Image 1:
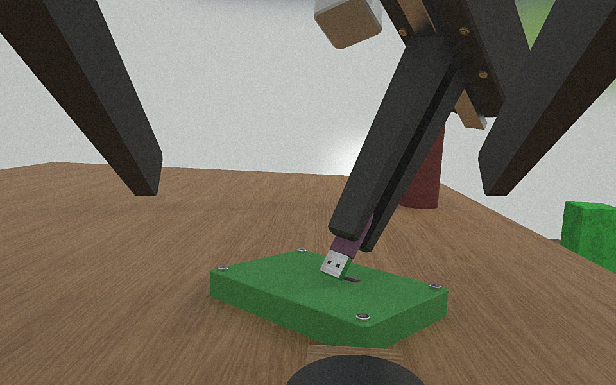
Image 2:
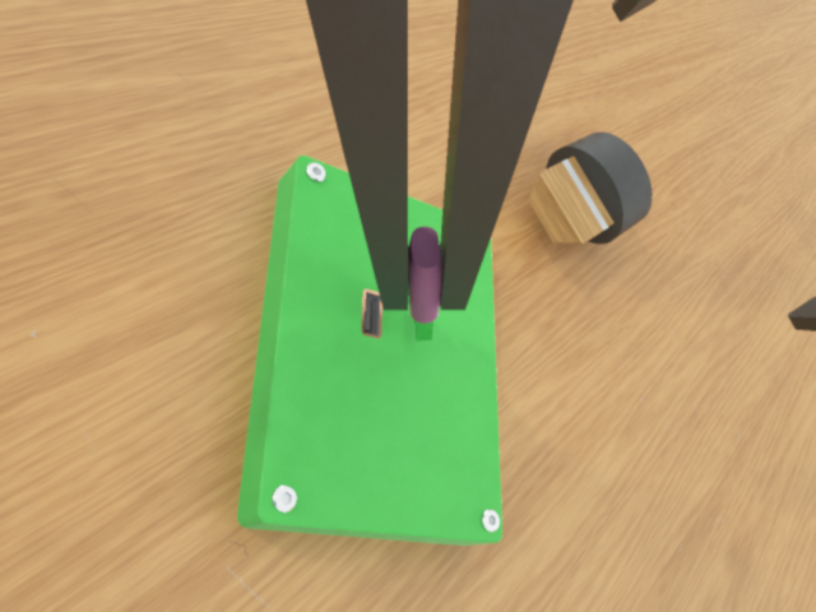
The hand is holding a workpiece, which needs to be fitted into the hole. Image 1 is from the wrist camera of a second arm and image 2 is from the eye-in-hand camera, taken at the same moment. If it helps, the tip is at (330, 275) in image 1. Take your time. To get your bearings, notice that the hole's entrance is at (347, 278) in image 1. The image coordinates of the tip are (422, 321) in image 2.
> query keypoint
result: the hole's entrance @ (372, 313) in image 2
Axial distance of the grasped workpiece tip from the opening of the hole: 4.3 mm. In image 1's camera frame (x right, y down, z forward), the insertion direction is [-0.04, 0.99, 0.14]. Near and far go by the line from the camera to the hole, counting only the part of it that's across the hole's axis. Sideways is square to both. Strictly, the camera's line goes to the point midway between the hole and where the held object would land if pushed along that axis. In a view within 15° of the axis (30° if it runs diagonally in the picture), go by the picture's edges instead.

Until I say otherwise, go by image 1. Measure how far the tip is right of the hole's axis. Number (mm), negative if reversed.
-8.8
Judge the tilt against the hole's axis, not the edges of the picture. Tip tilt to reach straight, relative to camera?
25° away from the camera.
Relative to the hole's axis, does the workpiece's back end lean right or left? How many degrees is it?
Right, 23°
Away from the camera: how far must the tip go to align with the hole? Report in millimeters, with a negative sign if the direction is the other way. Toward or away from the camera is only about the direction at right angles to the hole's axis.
10.7
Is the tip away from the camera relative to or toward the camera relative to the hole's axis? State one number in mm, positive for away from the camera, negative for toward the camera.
-10.7
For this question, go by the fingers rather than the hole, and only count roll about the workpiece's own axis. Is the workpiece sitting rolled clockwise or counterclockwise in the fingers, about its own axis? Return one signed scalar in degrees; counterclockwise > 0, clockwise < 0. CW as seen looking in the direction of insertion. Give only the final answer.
4
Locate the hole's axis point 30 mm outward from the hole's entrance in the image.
(351, 221)
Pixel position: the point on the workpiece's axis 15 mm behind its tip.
(343, 248)
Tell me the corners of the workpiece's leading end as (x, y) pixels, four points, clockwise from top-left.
(318, 270), (338, 278), (342, 281), (322, 273)
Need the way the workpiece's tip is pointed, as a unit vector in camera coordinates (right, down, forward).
[-0.46, 0.85, -0.25]
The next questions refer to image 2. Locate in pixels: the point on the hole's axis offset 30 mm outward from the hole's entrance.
(435, 272)
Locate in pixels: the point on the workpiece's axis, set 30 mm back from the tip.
(424, 264)
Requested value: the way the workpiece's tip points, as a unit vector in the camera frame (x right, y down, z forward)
[0.00, 0.48, 0.88]
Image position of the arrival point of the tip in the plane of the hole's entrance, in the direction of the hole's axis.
(413, 326)
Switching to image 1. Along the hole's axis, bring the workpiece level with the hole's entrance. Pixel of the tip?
(329, 284)
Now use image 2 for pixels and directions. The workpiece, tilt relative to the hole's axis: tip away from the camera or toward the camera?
Away
